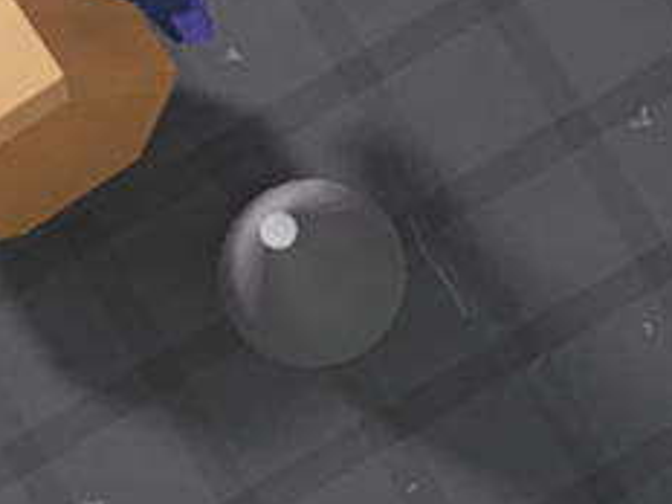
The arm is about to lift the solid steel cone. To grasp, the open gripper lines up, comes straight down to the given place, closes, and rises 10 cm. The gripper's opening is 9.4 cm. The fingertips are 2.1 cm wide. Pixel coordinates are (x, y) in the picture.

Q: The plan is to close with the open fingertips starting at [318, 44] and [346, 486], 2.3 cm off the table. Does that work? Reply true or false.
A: true
